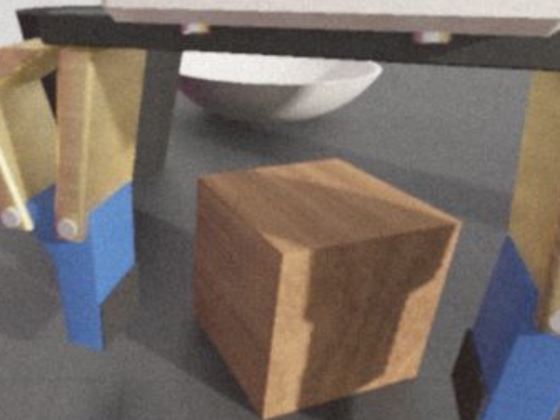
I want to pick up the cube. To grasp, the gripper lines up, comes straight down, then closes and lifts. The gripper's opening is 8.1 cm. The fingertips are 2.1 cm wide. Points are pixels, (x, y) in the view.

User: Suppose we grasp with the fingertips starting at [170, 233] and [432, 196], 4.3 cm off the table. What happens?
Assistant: It's held firmly, and lifts cleanly.
